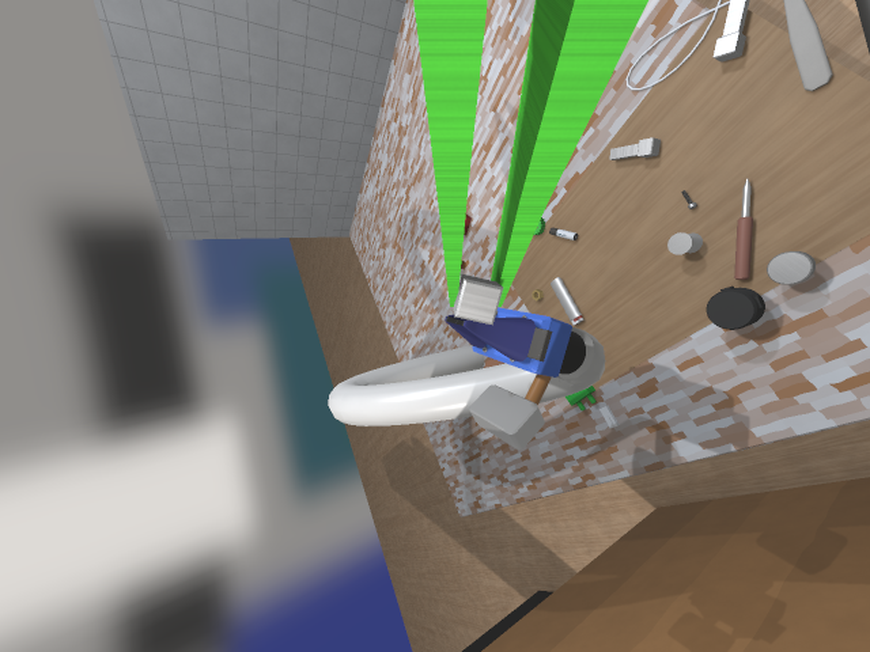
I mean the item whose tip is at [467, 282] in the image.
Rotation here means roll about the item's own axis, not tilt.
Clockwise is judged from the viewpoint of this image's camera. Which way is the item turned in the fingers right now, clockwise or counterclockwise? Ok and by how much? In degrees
clockwise, 13°
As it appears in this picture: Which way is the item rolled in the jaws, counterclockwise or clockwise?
clockwise
